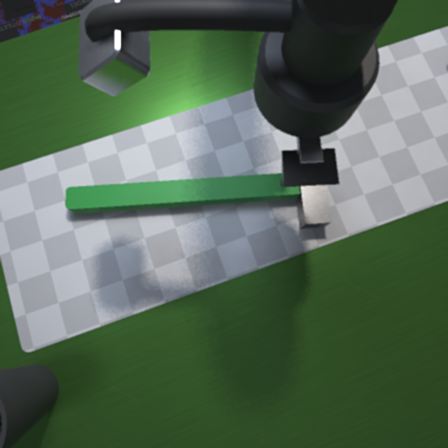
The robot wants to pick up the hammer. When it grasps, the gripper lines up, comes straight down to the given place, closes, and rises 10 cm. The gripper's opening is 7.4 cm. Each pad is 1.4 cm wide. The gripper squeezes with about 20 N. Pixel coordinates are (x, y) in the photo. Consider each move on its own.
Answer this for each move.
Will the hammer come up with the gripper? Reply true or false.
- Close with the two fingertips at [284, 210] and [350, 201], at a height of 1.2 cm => true
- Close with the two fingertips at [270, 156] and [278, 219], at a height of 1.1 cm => true
